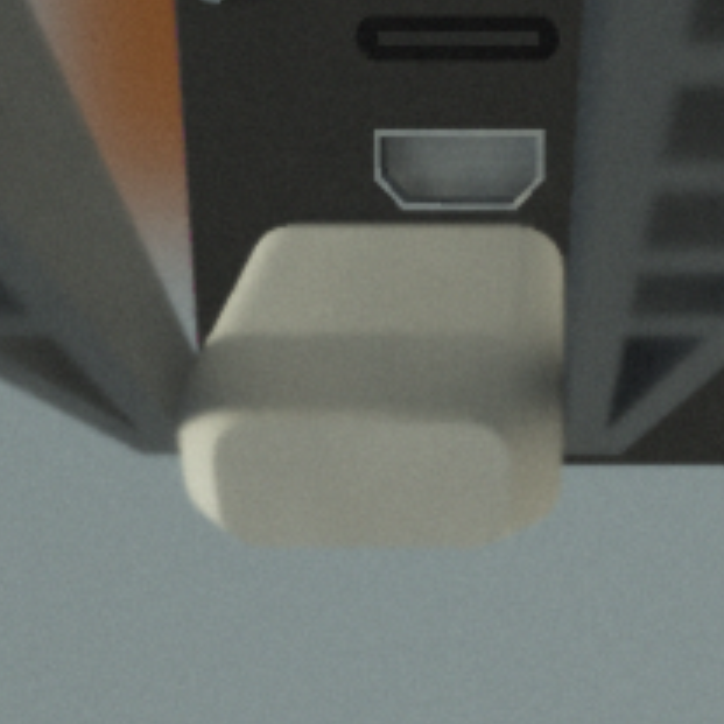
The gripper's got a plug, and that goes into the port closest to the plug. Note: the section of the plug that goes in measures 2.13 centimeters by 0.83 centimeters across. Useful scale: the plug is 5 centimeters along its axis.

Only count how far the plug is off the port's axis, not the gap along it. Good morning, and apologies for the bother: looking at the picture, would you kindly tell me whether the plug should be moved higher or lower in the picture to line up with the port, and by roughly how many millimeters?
Higher, by 3 mm

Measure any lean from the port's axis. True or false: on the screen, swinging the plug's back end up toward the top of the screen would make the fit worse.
False

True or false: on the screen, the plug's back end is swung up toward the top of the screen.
False

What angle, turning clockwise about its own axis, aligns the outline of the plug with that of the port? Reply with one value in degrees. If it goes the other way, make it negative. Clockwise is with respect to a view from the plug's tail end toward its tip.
0.2
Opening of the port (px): [458, 170]
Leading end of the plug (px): [418, 255]
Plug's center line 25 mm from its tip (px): [395, 351]
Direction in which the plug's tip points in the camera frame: [0.02, -0.54, 0.84]
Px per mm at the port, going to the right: 7.1
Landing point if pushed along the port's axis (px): [460, 189]
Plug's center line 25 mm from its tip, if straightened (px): [396, 290]
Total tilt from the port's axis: 11.3°
